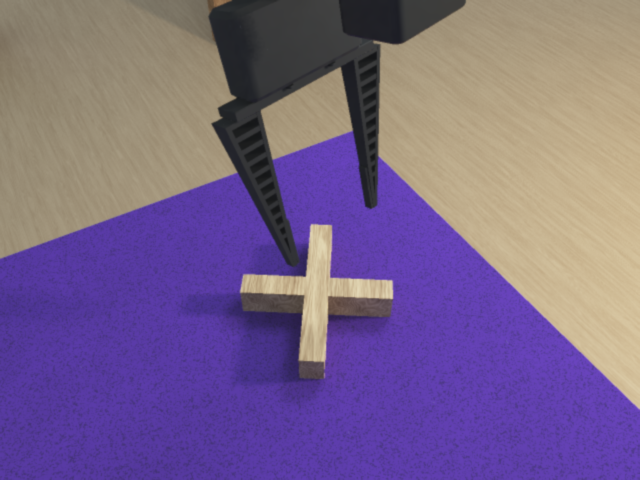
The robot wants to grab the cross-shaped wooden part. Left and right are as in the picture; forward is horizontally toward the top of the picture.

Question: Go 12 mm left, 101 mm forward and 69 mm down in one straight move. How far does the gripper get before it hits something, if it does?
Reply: All the way
